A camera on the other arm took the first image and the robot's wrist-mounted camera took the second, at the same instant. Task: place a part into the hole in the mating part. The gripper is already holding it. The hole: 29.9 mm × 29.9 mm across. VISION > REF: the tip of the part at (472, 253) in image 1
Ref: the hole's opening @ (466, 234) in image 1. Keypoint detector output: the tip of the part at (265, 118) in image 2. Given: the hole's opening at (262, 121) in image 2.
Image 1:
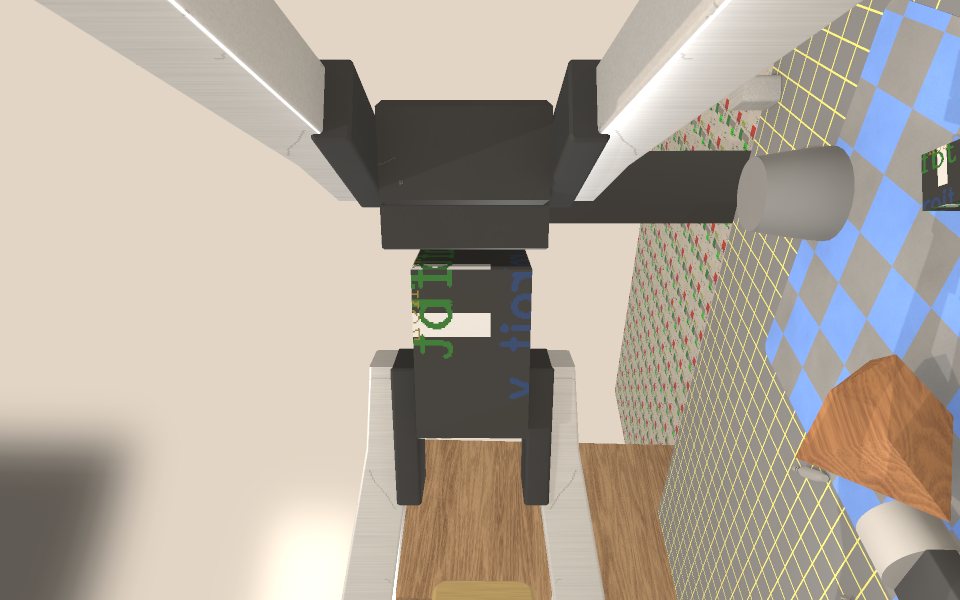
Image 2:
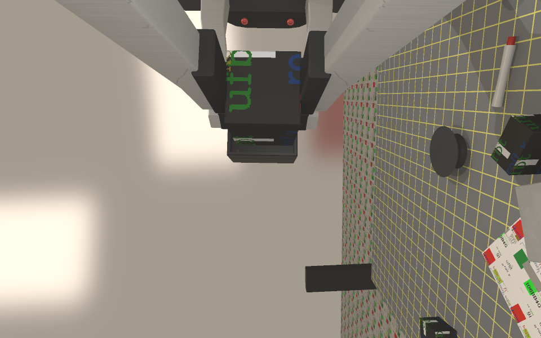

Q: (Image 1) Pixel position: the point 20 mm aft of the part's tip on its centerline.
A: (472, 336)
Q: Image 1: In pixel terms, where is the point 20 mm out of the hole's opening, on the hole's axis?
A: (467, 318)
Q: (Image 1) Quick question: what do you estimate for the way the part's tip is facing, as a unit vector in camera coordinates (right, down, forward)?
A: [0.00, -0.96, -0.29]
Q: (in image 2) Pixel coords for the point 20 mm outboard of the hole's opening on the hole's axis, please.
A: (261, 108)
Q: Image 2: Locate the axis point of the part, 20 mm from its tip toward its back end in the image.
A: (264, 104)
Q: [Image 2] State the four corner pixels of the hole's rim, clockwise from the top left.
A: (231, 89), (294, 90), (294, 153), (229, 152)
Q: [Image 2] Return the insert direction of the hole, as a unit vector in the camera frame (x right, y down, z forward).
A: [0.00, 0.11, 0.99]
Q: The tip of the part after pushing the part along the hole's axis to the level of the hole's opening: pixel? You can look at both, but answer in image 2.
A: (265, 120)
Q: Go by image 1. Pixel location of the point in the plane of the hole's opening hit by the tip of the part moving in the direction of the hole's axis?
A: (472, 234)
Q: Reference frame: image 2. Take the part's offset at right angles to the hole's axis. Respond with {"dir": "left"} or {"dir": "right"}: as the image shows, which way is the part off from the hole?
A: {"dir": "right"}
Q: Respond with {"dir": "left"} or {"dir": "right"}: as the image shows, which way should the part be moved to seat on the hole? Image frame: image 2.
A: {"dir": "left"}
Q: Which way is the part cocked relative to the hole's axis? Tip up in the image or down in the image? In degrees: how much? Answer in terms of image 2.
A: 0°
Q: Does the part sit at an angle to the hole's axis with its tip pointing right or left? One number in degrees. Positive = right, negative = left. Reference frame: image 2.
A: 0
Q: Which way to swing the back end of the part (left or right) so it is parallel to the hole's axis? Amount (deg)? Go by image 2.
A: 0°
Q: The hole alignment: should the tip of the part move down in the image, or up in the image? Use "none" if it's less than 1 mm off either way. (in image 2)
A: none
